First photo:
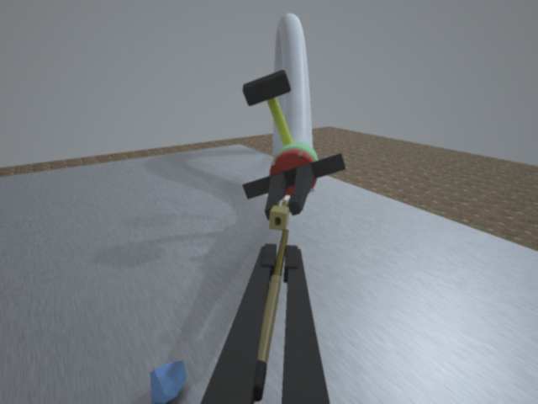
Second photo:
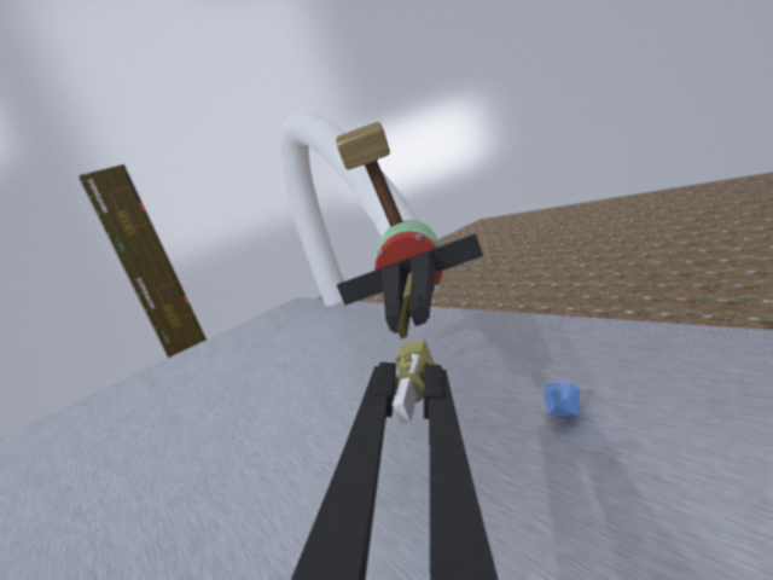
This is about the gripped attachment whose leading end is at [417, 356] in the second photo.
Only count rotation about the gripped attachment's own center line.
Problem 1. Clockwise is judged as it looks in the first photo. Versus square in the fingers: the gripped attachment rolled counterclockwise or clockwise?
clockwise
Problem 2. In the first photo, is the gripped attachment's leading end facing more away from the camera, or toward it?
toward
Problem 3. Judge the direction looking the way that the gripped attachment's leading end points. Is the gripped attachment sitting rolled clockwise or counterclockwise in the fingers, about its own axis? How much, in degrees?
22° counterclockwise
